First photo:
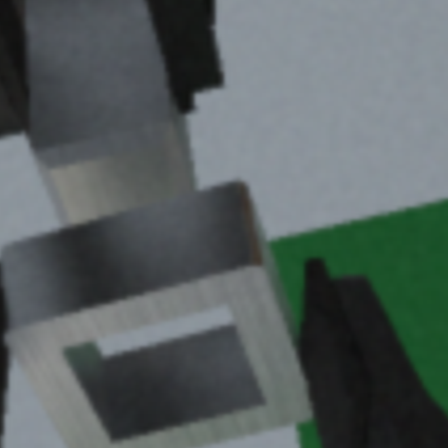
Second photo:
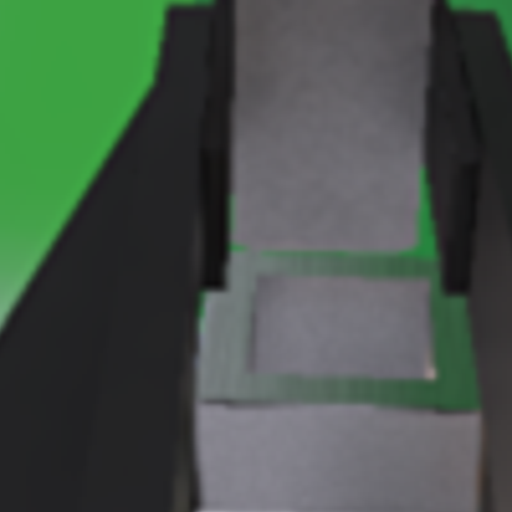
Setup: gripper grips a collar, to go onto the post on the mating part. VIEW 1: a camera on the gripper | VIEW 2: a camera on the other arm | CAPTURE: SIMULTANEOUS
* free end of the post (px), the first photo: (119, 196)
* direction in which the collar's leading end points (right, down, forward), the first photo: [-0.08, -0.73, 0.68]
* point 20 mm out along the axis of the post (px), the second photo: (312, 419)
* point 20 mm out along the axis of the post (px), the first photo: (133, 348)
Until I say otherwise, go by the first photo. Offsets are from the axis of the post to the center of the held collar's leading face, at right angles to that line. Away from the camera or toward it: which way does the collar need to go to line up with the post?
toward
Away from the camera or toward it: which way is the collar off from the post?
away
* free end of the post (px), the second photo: (320, 215)
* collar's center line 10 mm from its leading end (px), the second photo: (338, 422)
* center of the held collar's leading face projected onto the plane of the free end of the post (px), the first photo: (145, 205)
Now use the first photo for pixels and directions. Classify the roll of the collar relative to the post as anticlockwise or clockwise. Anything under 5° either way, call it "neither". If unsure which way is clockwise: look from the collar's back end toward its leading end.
neither
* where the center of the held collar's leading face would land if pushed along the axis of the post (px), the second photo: (346, 204)
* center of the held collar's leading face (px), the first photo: (154, 290)
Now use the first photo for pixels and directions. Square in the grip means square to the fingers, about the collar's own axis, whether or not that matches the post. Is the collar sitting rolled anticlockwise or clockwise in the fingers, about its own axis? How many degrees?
anticlockwise, 18°
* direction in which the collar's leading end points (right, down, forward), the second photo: [0.01, -0.93, -0.37]
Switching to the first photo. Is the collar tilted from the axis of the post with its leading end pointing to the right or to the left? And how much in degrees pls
left, 1°
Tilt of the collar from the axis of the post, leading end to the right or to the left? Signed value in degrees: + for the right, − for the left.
-1
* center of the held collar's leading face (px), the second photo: (341, 324)
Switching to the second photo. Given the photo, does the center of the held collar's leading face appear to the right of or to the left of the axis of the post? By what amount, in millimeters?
right, 2.1 mm
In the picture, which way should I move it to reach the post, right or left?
left
